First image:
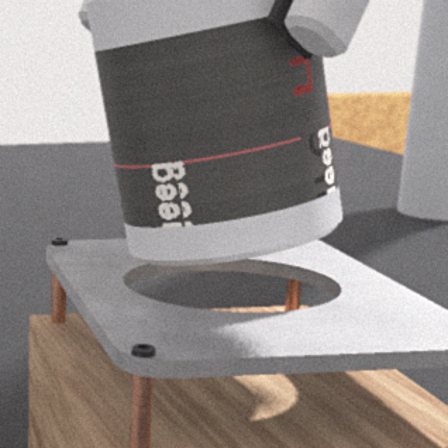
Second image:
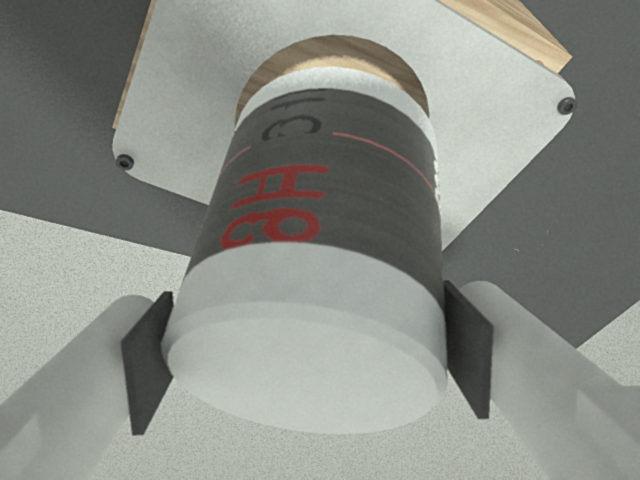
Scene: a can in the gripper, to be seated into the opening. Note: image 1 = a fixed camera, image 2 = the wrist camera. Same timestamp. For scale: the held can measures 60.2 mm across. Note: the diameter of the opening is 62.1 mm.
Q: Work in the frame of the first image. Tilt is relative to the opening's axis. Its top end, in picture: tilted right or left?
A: left
